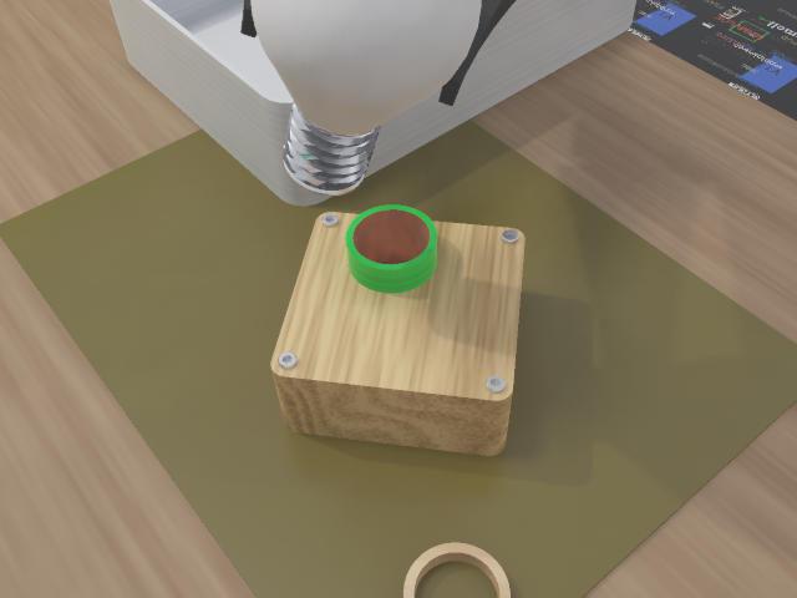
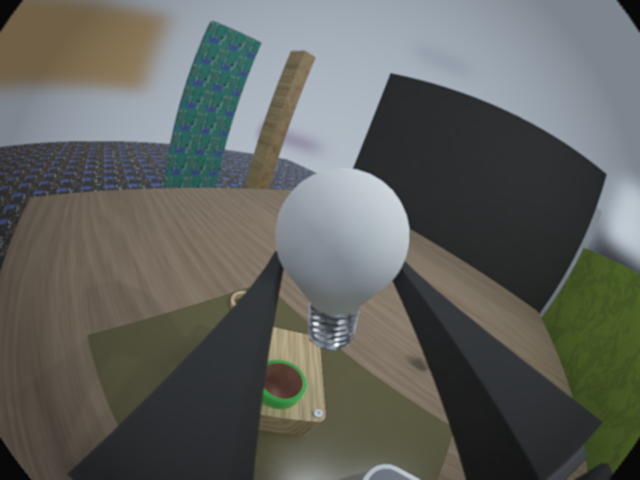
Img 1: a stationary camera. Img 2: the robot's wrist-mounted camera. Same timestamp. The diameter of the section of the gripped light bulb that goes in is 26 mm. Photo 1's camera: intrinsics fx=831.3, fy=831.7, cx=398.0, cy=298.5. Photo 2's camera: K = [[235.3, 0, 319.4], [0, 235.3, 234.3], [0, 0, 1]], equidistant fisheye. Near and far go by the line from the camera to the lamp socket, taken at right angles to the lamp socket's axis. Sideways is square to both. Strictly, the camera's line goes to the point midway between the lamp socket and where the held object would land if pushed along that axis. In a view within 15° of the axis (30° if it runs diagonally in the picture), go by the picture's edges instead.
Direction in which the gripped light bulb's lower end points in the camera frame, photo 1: [-0.25, 0.57, 0.78]
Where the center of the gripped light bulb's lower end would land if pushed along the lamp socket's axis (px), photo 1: [334, 254]
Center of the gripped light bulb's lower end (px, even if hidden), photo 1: [323, 166]
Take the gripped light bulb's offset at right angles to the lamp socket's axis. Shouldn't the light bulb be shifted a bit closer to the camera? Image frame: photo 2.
Yes
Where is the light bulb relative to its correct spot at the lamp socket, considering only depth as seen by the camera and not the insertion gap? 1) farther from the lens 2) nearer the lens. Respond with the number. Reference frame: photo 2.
1
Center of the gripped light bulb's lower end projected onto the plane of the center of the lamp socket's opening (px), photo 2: [309, 370]
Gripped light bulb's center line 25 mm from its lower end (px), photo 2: [335, 299]
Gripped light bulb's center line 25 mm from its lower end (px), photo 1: [339, 103]
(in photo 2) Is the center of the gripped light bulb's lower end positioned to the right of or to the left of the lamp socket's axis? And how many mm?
11.5 mm right
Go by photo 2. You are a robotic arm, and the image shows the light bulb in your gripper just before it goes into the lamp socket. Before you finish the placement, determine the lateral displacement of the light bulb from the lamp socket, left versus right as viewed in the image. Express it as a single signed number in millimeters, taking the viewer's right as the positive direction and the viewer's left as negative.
+11.5 mm
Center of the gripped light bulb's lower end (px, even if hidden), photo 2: [331, 334]
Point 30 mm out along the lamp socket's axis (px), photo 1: [388, 168]
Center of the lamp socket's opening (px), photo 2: [282, 380]
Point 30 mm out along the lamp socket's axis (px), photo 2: [295, 353]
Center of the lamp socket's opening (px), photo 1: [391, 236]
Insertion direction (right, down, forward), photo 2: [-0.34, 0.86, 0.37]
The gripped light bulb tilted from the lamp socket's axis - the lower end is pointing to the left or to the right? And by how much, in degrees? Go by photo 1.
15.4° left
